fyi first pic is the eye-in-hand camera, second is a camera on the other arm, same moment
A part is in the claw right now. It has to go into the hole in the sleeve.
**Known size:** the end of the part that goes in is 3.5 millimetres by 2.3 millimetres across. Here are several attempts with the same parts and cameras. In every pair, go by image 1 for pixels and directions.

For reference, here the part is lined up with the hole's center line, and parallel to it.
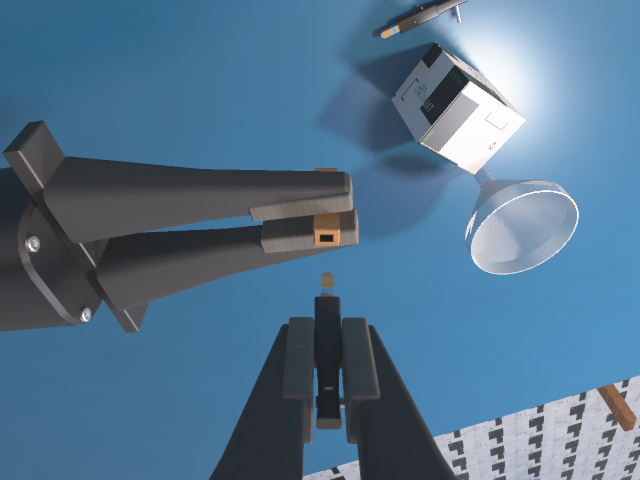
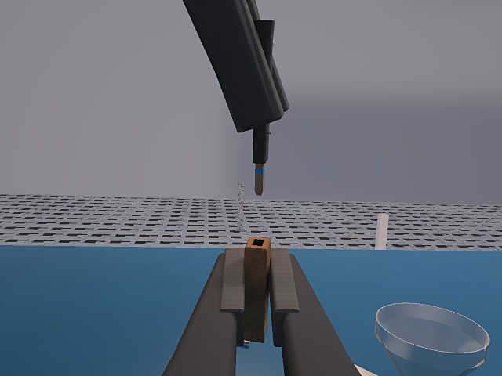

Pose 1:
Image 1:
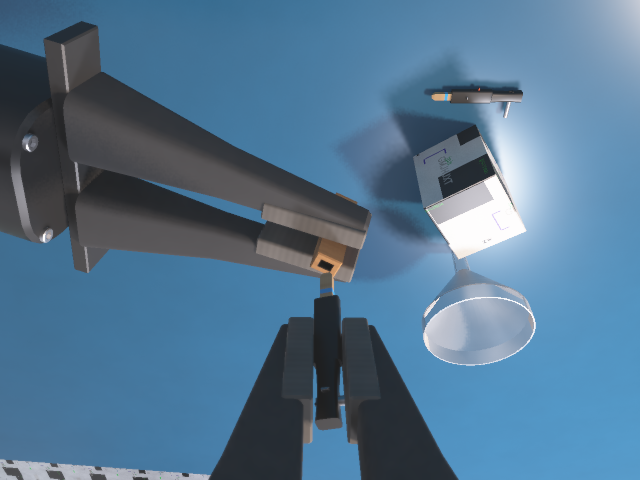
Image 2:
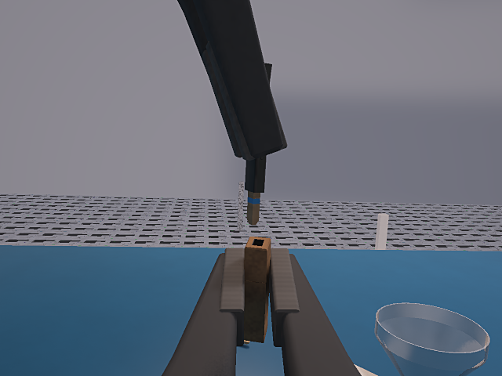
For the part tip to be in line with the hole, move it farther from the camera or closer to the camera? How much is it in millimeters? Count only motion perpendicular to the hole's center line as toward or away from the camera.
1.8 mm farther
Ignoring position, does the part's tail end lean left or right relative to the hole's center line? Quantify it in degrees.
12 degrees right
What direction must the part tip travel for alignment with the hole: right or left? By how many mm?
1.0 mm left
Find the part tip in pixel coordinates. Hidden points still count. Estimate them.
[326, 274]
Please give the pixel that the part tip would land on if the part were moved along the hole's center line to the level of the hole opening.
[330, 262]
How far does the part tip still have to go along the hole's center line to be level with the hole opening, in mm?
5.4 mm

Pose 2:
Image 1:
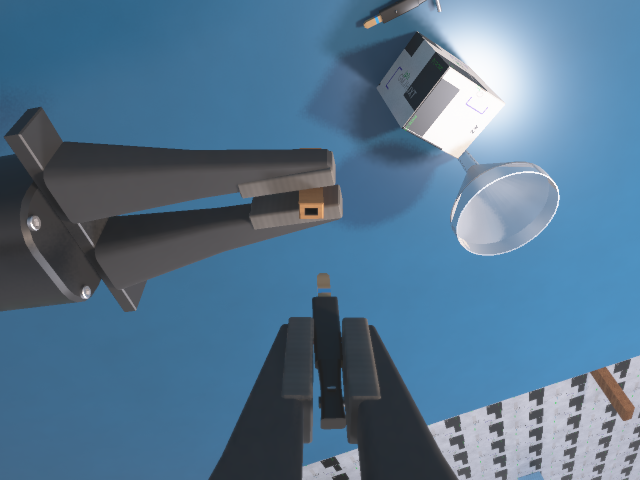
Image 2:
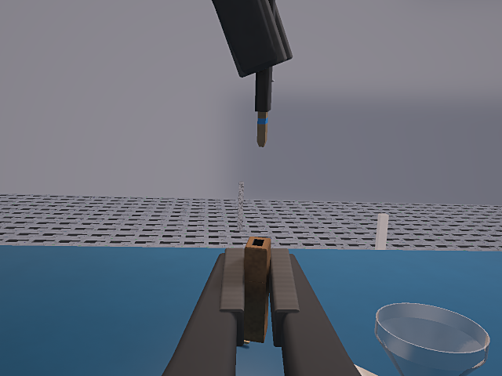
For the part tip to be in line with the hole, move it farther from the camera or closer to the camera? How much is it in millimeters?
0.2 mm farther
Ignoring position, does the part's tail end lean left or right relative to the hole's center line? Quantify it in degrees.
2 degrees right
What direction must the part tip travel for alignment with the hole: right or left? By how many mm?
3.2 mm left
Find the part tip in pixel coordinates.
[322, 274]
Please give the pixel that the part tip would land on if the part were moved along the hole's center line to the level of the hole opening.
[320, 211]
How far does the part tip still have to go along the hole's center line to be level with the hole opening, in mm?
28.8 mm

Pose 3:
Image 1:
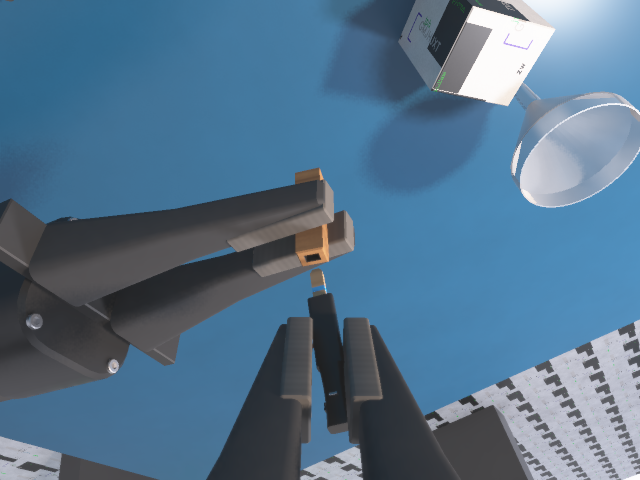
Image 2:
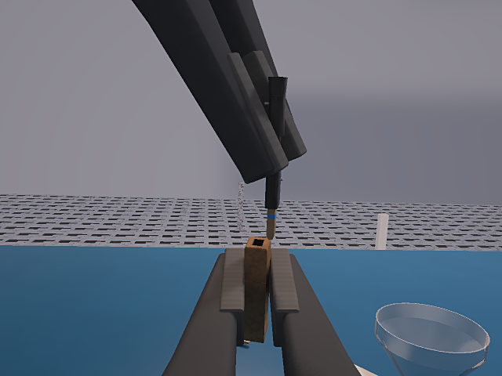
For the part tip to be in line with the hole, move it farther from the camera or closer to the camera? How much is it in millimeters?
3.7 mm closer
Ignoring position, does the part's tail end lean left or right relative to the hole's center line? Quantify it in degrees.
5 degrees right
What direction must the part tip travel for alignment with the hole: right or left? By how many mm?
0.9 mm left
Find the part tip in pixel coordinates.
[316, 270]
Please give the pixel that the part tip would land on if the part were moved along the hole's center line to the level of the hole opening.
[316, 265]
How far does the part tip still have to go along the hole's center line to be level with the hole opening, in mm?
1.7 mm
